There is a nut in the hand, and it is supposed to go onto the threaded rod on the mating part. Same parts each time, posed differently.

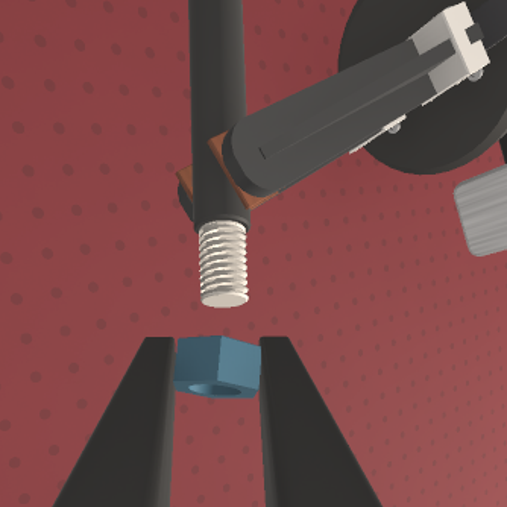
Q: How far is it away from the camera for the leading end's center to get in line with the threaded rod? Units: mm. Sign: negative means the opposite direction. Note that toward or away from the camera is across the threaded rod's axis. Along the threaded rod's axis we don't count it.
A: 1
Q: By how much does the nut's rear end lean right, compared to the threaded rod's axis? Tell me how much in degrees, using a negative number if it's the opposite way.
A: -7
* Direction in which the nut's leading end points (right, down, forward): [0.09, -0.97, 0.21]

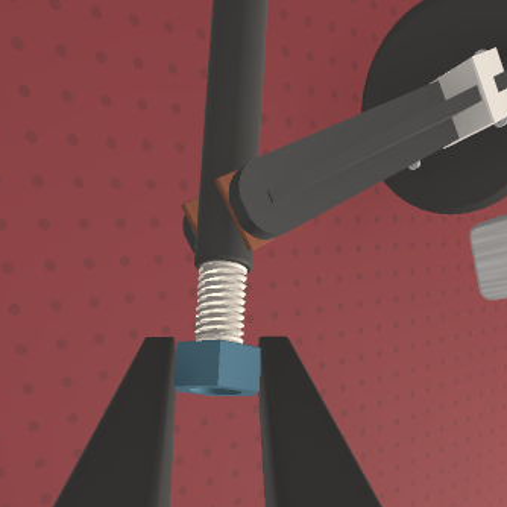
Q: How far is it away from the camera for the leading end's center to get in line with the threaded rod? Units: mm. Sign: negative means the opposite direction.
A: 0
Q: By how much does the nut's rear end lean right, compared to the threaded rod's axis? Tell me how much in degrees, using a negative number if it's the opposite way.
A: 0
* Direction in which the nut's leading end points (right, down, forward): [0.06, -0.99, 0.13]
